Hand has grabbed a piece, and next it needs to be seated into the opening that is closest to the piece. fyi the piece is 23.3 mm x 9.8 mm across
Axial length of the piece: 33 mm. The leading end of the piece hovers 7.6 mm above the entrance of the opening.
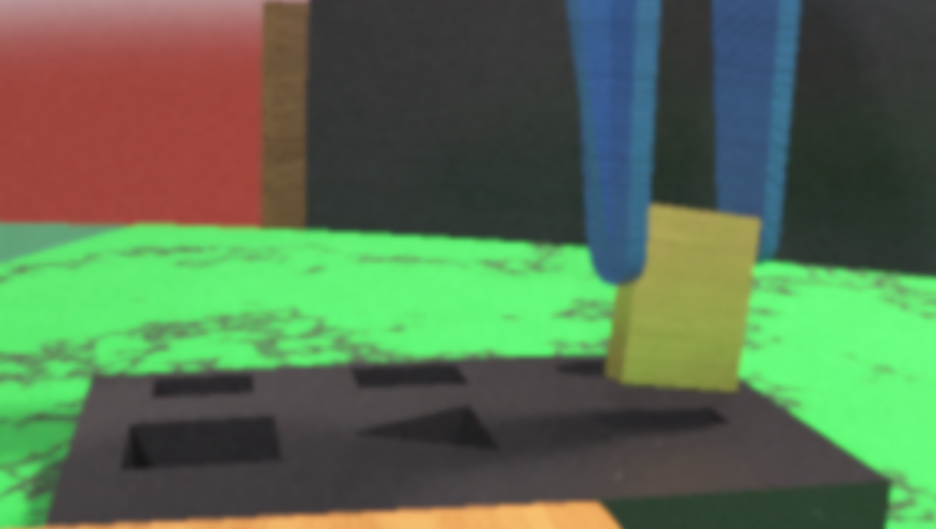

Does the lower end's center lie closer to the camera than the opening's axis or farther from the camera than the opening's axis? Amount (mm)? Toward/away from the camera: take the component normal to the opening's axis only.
Unclear from this view: somewhere between 12.0 mm closer and 1.0 mm closer. I'd look again from closer, or from another side.

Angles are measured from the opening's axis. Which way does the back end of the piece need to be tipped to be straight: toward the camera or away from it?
The back end needs to be tipped toward the camera.

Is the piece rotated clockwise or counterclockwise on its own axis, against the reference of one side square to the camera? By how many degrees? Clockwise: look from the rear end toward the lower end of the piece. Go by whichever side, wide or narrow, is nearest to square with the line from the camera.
Counterclockwise, 23°

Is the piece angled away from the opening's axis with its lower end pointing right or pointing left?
Left

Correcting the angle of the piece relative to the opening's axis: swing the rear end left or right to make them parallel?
Left

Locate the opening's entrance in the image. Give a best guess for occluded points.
(663, 417)

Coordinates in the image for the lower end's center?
(670, 384)

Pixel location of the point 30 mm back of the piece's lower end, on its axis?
(691, 226)

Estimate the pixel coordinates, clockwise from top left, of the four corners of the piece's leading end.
(604, 375), (716, 384), (736, 393), (621, 384)

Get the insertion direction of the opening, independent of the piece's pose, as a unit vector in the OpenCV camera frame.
[-0.06, 0.95, 0.32]

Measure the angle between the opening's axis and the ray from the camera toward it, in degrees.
74°

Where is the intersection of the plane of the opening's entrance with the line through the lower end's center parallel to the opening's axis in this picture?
(668, 422)

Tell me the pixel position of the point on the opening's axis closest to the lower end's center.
(665, 380)

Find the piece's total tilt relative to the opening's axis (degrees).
8°
